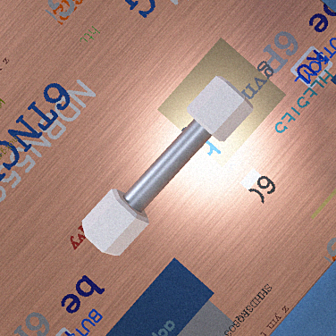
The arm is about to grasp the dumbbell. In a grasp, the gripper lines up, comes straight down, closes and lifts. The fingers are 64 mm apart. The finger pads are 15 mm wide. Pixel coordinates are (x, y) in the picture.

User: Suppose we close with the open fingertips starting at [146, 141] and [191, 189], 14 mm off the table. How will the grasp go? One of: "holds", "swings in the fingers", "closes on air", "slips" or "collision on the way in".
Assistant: holds
